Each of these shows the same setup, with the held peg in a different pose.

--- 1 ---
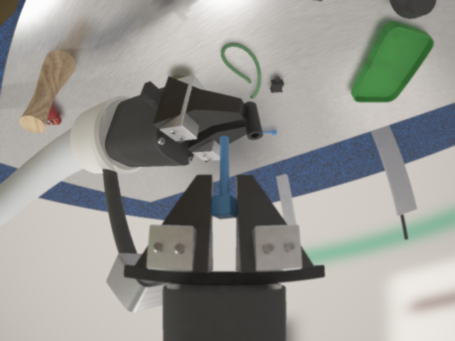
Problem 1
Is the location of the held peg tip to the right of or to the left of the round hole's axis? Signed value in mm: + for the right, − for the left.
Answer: -17.3

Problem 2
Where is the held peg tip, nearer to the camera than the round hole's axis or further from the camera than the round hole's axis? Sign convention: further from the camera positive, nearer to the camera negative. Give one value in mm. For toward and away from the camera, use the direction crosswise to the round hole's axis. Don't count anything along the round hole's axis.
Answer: -10.2

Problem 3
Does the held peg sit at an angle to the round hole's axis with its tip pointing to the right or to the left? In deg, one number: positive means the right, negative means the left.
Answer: 5
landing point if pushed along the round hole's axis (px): (223, 131)

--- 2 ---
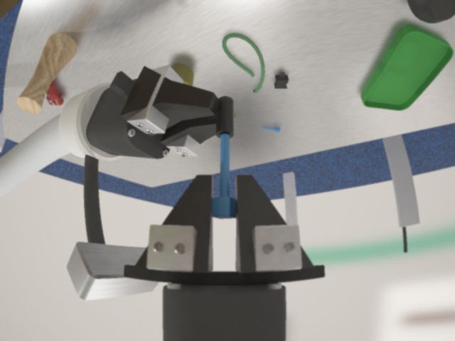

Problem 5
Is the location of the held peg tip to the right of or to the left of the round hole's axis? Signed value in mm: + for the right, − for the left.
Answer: 0.1

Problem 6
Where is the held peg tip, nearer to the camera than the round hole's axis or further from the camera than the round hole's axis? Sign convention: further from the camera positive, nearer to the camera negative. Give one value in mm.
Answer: 0.1

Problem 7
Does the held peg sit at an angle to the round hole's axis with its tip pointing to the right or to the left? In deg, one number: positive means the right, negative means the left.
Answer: 0
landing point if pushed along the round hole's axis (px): (225, 134)

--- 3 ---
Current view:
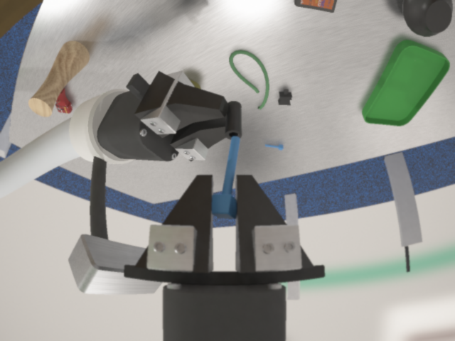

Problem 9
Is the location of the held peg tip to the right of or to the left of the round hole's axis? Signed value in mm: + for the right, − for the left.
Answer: 1.3

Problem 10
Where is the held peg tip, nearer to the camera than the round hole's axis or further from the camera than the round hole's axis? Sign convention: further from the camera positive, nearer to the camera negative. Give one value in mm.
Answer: -3.1

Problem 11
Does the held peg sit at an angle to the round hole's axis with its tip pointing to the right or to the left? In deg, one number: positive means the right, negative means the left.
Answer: 7
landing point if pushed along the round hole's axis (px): (235, 132)

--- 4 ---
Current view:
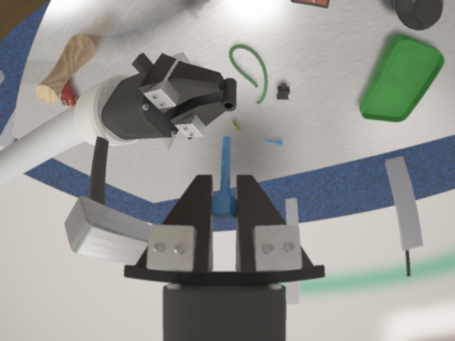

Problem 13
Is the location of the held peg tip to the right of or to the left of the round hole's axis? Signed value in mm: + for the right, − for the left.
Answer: 0.0

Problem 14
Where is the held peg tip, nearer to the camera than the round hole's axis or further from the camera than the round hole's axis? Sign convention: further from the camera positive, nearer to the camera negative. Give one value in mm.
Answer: 0.0

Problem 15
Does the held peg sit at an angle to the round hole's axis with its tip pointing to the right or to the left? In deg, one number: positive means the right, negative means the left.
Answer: -1
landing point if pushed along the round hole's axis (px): (228, 106)
